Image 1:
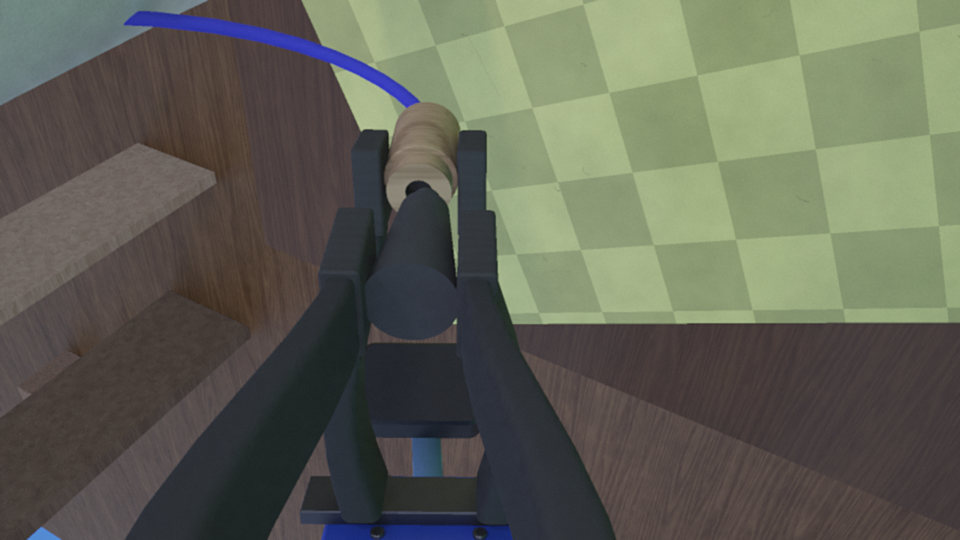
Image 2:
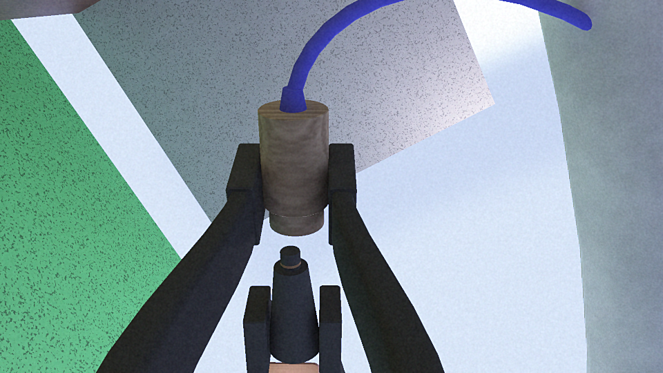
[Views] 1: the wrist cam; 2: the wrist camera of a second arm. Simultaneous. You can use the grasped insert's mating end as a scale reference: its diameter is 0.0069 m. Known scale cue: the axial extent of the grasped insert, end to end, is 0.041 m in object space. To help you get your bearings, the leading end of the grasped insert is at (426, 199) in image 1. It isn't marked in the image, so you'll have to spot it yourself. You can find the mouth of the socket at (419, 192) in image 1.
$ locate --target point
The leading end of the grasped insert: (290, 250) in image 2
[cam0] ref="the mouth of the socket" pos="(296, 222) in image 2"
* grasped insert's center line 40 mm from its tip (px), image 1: (410, 300)
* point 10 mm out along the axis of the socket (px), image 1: (416, 211)
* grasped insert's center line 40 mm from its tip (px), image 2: (295, 343)
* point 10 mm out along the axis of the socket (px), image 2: (297, 249)
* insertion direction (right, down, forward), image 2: [0.00, -0.90, -0.43]
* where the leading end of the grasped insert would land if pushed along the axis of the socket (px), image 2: (288, 213)
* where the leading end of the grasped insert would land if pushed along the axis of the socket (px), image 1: (430, 171)
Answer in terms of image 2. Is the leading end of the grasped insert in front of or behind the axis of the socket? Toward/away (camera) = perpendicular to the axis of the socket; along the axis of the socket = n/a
behind
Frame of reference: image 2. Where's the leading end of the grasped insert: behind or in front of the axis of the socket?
behind
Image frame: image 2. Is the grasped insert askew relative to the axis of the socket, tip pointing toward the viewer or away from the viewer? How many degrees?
away, 1°
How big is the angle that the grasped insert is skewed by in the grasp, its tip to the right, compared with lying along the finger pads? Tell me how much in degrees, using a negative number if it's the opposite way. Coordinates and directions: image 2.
-1
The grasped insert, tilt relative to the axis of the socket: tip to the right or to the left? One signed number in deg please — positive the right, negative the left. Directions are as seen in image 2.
-1
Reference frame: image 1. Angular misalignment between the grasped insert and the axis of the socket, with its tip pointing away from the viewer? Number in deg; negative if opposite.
-1
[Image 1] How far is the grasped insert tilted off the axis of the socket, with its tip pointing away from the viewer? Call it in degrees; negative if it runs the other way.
-1
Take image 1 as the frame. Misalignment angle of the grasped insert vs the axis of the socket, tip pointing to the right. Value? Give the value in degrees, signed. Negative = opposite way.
1
